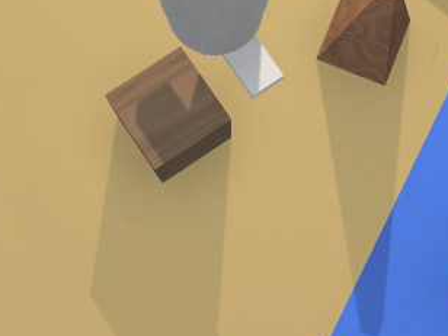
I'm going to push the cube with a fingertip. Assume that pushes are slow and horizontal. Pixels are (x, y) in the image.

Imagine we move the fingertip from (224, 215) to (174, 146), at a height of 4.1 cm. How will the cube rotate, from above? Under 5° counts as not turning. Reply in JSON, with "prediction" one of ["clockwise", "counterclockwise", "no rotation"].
{"prediction": "clockwise"}
